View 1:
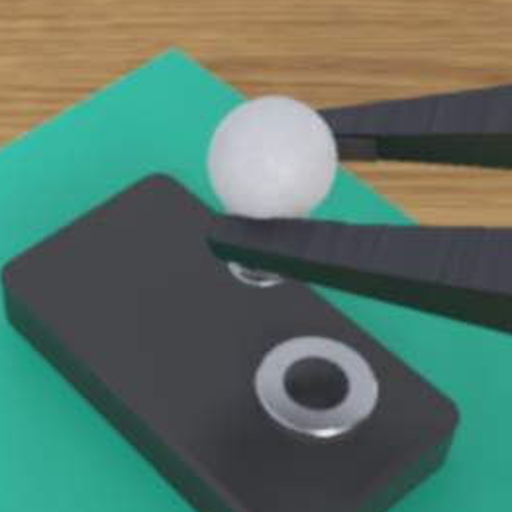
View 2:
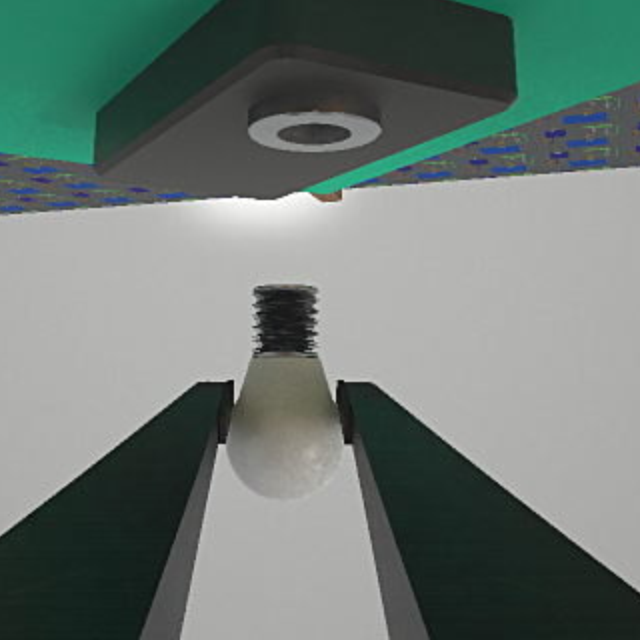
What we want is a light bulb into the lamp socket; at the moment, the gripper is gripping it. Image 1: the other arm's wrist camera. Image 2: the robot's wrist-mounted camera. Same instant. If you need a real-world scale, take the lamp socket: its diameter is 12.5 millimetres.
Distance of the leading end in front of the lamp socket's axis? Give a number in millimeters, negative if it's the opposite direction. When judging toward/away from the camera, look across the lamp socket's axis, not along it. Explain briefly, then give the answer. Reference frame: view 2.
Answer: View 2: leading end at (285, 288), lamp socket at (314, 134)
View 1: leading end at (260, 262), lamp socket at (316, 383)
Let g be the gap along the axis, d the offset away from view 2's camera, and s the offset to the right in view 2
s ≈ -4.9 mm
In view 2 it looks 26.8 mm out along the axis: 0.96 g + 0.29 d + 0.01 s = 26.8
In view 1 it looks -13.2 mm across the axis (right is positive): -0.99 d - 0.1 s = -13.2
Solving: g = 23.8 mm, d = 13.8 mm
Answer: -13.8
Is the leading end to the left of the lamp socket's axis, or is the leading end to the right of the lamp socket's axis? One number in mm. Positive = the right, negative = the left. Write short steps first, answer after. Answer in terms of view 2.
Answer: Leading end at (285, 288), lamp socket at (314, 134)
Gap along the axis ≈ 23.9 mm
Pushed straight in, it lands at (286, 156)
Its miss has a component of 28.0 px to the left
Scale that way ≈ 5.75 px/mm
Offset = 28.0 / 5.75 = 4.9 mm
Answer: -4.9
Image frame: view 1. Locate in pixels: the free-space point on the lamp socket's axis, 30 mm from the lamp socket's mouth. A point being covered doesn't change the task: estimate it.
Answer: (335, 279)
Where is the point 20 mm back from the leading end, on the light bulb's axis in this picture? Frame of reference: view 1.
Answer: (269, 182)
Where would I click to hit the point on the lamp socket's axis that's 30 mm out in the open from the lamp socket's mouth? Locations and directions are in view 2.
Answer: (315, 317)
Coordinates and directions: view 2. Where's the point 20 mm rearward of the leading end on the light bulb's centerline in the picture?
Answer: (285, 406)
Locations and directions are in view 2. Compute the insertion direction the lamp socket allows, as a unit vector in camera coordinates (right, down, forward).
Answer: [0.01, -0.97, 0.24]
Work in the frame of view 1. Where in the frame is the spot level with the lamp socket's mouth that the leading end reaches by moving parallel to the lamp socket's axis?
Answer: (251, 343)
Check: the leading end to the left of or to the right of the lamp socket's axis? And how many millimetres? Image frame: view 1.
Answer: 12.9 mm left
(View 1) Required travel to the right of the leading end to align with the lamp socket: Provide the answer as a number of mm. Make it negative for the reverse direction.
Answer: 12.9
